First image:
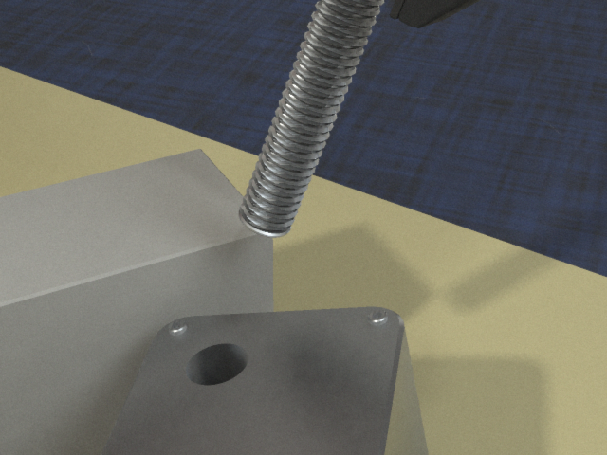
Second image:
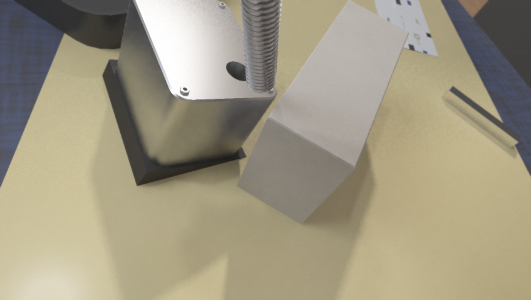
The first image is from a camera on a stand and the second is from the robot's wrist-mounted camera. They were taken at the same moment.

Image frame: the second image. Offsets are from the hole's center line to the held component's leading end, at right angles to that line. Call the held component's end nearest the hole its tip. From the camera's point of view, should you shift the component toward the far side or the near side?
The far side
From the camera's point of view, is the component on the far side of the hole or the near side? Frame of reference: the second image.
The near side
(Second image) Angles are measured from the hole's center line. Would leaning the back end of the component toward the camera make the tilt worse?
Yes
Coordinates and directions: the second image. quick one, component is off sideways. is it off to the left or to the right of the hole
to the right
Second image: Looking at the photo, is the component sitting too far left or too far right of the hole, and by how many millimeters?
Too far right, 10.5 mm
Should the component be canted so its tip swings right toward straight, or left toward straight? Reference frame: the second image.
Left
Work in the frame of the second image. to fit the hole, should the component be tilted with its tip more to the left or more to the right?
left
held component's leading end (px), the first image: (263, 222)
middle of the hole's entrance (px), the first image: (216, 363)
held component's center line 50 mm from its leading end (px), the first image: (346, 11)
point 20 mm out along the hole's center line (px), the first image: (192, 285)
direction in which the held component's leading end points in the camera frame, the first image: [-0.33, 0.79, 0.51]
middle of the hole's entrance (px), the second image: (238, 71)
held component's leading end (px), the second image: (261, 81)
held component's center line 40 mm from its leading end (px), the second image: (261, 5)
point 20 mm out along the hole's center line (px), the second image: (256, 38)
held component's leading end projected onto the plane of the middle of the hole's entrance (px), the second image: (242, 110)
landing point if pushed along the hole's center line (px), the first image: (281, 291)
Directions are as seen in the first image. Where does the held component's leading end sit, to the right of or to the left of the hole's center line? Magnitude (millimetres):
right, 17.3 mm
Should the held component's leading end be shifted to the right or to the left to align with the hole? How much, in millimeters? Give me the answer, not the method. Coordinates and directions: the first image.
left, 17.3 mm
